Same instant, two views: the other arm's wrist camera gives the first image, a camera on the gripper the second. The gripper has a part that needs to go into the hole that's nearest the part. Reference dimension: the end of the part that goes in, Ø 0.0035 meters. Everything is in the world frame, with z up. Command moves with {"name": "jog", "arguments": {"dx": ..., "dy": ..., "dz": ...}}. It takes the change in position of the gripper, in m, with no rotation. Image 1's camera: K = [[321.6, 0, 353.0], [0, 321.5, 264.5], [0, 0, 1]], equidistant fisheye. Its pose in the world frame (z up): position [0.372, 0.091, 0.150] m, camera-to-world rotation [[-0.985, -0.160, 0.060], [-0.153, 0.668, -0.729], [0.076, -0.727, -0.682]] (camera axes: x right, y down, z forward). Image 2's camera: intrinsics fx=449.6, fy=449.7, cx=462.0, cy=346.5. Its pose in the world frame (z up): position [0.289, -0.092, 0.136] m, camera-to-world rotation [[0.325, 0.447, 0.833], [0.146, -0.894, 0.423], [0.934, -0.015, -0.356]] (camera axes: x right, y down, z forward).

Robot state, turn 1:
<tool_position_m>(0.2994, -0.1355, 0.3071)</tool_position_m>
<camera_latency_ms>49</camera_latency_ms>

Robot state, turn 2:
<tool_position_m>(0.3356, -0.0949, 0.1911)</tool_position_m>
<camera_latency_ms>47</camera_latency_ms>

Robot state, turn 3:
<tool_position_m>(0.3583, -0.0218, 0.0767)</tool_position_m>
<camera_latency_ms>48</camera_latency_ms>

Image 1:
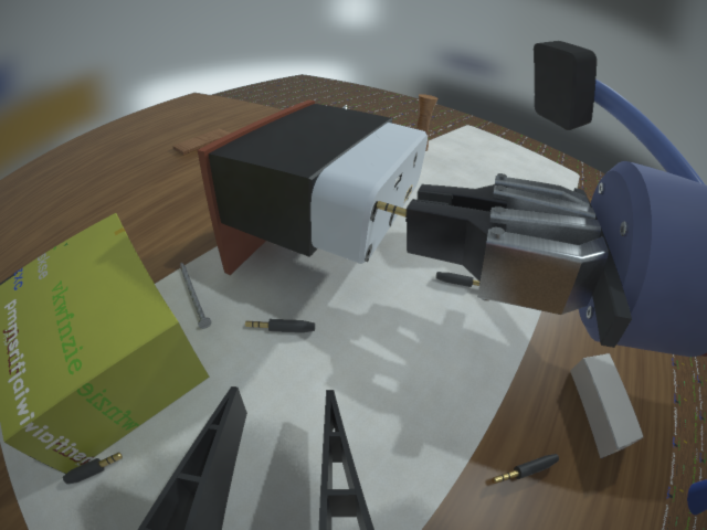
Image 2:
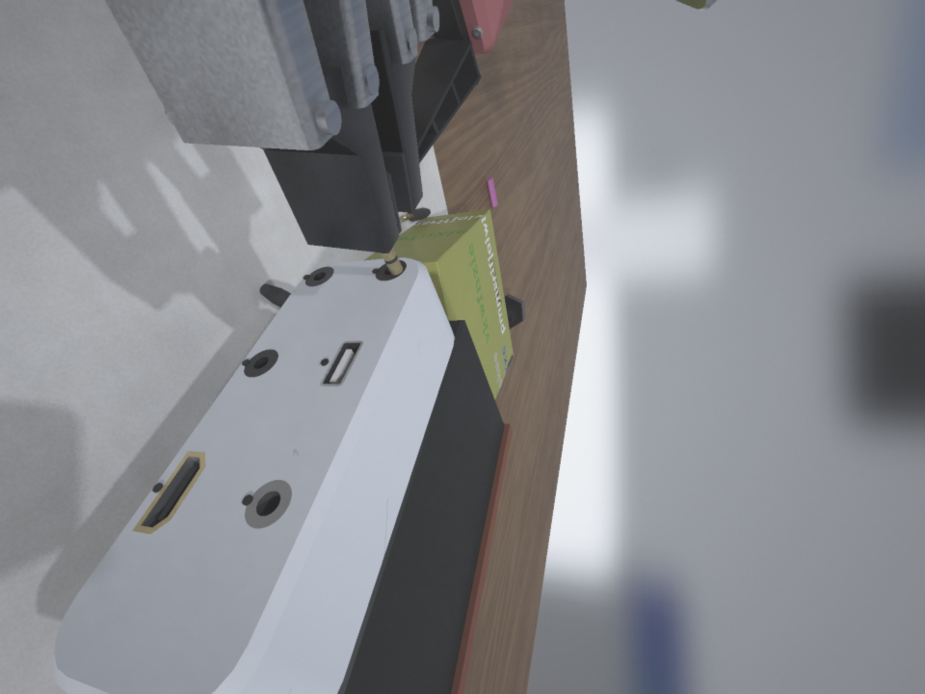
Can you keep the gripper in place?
{"name": "jog", "arguments": {"dx": 0.0000, "dy": 0.0000, "dz": 0.0000}}
